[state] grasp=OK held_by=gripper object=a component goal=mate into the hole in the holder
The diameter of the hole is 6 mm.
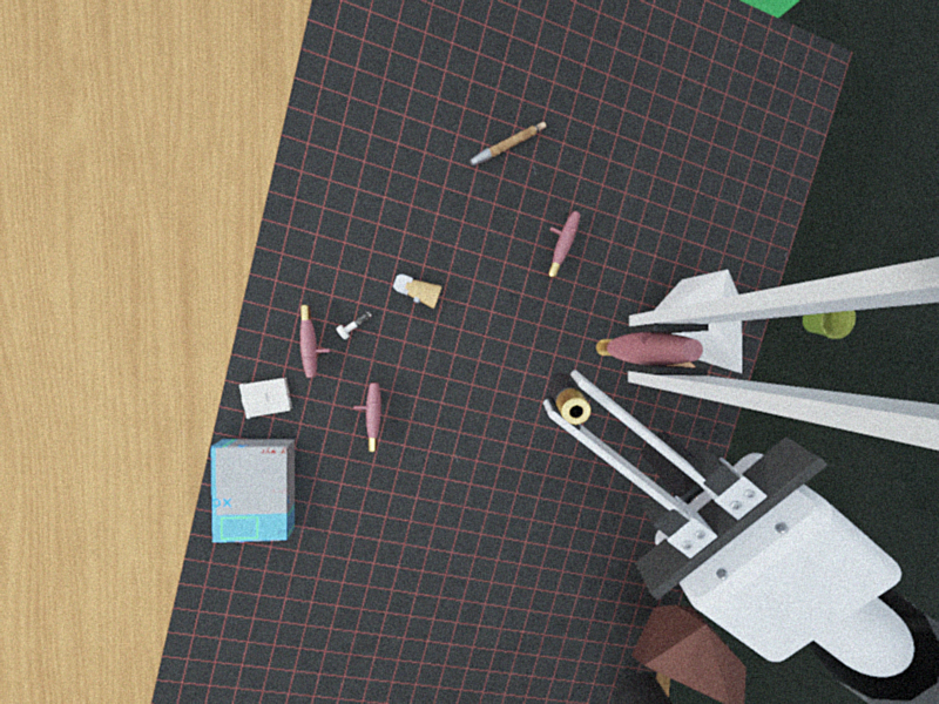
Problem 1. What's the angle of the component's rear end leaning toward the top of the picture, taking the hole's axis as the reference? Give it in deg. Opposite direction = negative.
15

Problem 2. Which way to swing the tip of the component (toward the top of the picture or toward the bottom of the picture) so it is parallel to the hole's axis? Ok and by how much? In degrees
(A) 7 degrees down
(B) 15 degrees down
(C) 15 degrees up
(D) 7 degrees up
C

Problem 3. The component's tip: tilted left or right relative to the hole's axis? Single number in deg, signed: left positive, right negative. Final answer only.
7

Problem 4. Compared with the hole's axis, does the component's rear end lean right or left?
right

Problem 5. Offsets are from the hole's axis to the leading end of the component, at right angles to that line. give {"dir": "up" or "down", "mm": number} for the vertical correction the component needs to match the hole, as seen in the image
{"dir": "down", "mm": 28.1}
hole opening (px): [576, 411]
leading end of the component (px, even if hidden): [602, 347]
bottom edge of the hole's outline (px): [575, 418]
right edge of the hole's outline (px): [583, 411]
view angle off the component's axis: 26 degrees
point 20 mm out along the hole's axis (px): [591, 436]
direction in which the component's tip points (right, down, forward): [-0.11, -0.03, 0.99]
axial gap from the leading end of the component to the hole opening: 1.6 mm
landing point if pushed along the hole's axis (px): [600, 346]
